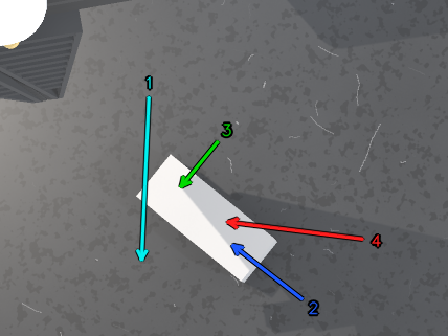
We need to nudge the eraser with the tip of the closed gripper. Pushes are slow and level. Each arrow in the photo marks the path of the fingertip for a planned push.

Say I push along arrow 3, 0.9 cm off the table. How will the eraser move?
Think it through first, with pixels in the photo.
The push goes from [217, 142] to [181, 186].
In the photo, it goes mostly down.
The center of mass is at [208, 219].
The push's line passes left of the center of mass.
Pushing down, left of the center of mass, turns it counterclockwise.
Answer: It slides, and turns counterclockwise by about 20° (seen from above).
